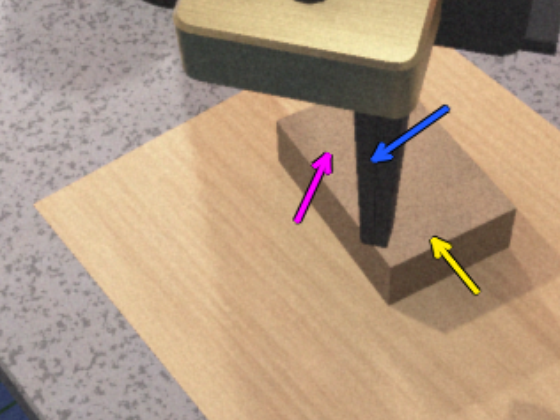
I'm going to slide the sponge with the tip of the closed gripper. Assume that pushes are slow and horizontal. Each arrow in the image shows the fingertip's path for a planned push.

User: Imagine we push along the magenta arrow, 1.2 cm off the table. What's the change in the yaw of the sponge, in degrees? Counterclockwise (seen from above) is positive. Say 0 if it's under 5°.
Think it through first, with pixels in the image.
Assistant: The push goes from [297, 220] to [327, 155].
In the image, it goes mostly up.
The center of mass is at [390, 182].
The push's line passes left of the center of mass.
Pushing up, left of the center of mass, turns it clockwise.
Answer: -23
